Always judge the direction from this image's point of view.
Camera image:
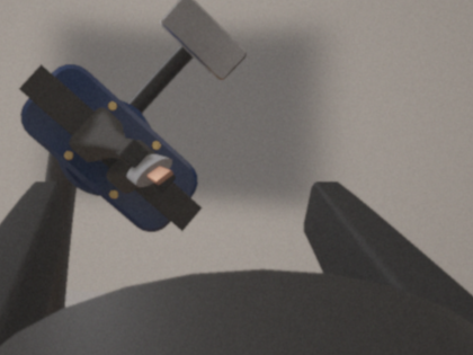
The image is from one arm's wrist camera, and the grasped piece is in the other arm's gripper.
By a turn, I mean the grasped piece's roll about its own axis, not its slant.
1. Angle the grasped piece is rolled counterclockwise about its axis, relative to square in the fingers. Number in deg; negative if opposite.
-13
